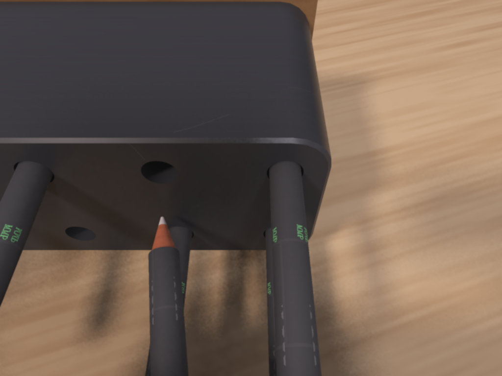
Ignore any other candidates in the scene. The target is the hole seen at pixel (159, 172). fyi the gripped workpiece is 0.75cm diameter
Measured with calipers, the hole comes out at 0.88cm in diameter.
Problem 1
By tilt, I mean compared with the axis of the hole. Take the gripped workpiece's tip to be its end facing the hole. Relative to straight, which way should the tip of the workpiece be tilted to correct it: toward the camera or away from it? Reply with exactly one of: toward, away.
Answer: toward

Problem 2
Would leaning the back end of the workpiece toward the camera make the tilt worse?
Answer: Yes

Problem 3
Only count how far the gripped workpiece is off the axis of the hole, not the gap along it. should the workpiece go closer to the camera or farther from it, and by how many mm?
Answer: closer to the camera, 14.9 mm

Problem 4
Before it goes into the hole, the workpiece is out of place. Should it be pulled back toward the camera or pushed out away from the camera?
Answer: Pulled back

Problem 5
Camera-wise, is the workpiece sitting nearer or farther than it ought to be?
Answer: farther

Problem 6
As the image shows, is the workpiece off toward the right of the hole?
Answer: Yes

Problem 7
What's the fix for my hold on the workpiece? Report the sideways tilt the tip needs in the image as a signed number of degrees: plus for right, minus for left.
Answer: 10°

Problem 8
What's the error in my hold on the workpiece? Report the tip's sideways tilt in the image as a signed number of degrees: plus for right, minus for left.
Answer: -10°
